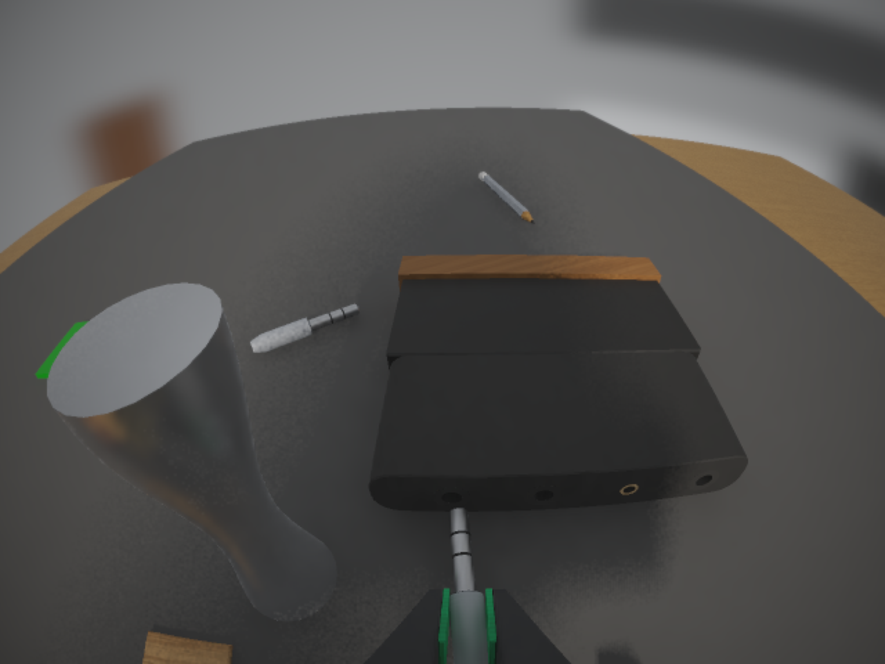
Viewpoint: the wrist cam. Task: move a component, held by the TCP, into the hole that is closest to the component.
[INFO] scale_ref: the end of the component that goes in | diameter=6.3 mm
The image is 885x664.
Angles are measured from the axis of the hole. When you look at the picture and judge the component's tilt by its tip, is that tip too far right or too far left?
The tip is too far left.
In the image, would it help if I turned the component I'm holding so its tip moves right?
Yes
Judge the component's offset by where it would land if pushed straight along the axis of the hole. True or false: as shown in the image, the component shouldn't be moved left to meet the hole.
False
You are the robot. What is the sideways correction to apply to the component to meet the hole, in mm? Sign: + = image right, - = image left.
-2.1 mm
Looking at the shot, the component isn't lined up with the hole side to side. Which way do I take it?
Left
